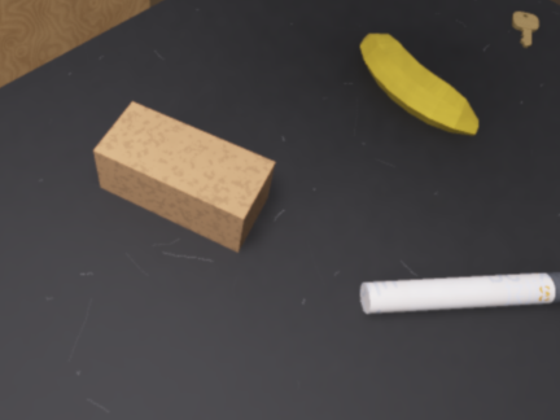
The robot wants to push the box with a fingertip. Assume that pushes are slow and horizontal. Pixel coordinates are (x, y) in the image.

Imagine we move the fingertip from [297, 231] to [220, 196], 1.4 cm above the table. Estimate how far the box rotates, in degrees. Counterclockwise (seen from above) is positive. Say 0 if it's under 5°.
0
